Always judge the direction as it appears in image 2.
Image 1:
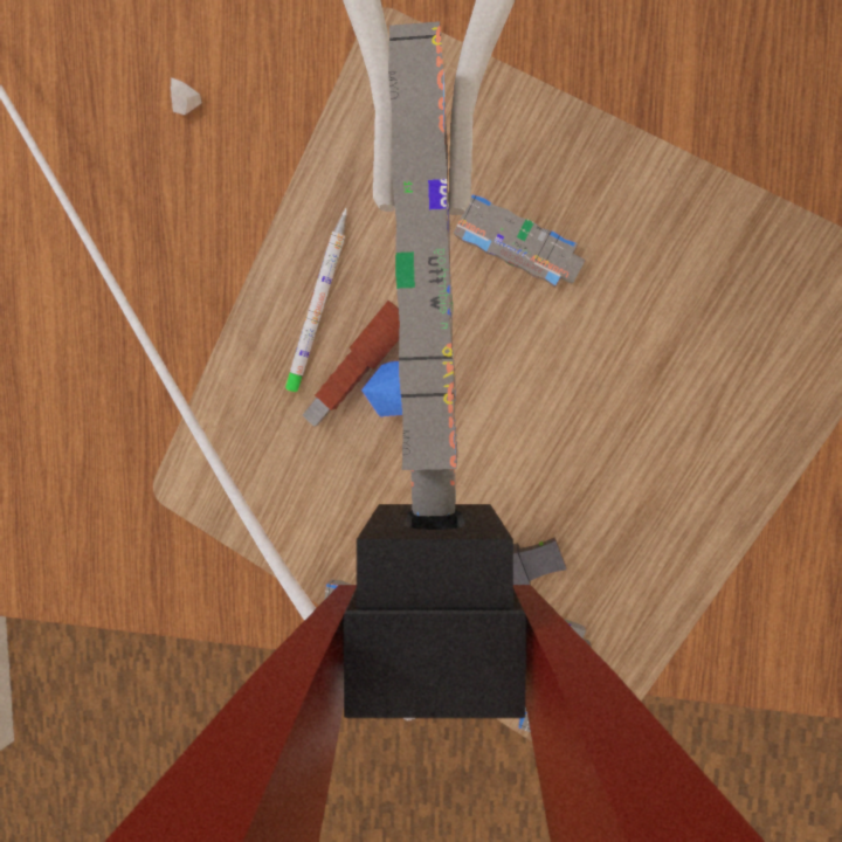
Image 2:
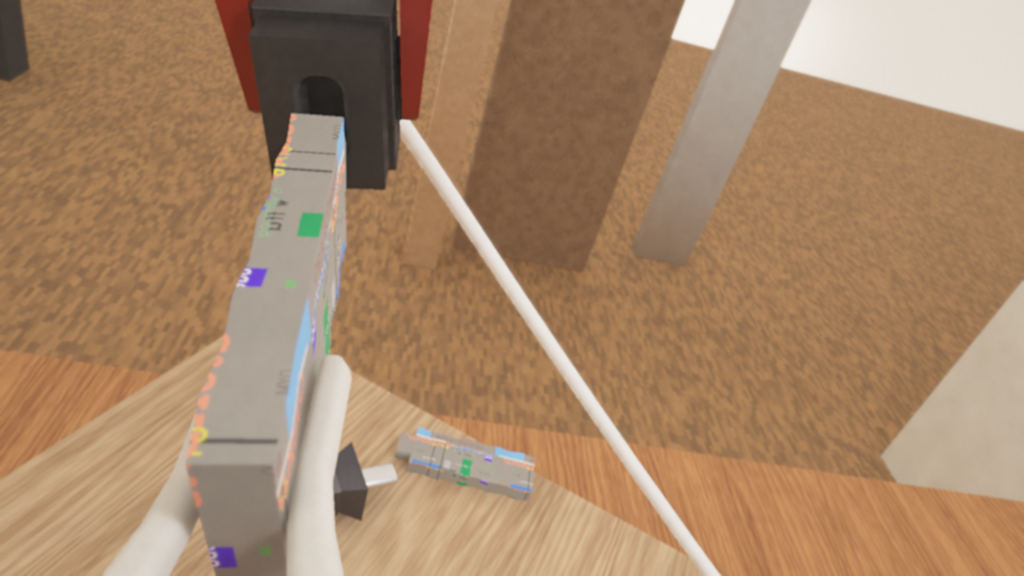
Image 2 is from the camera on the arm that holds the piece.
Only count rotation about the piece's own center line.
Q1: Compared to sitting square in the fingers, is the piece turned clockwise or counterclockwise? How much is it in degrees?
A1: 7° clockwise
